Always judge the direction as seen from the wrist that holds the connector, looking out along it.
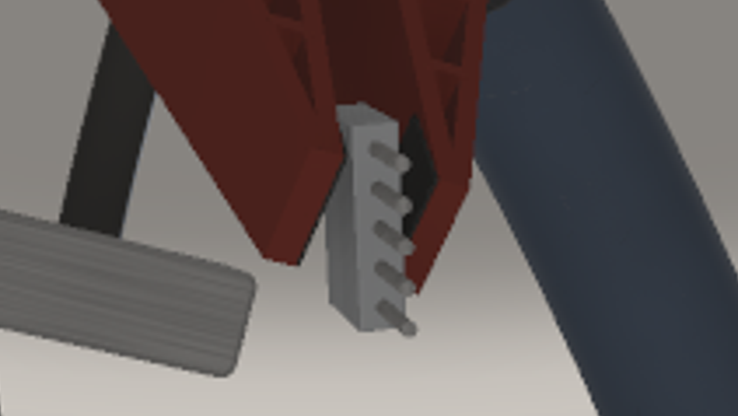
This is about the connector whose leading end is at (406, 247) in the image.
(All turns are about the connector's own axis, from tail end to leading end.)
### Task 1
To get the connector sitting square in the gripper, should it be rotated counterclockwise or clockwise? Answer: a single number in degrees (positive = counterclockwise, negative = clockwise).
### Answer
20
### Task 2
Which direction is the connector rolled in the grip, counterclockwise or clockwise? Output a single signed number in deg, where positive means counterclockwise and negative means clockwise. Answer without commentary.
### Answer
-20
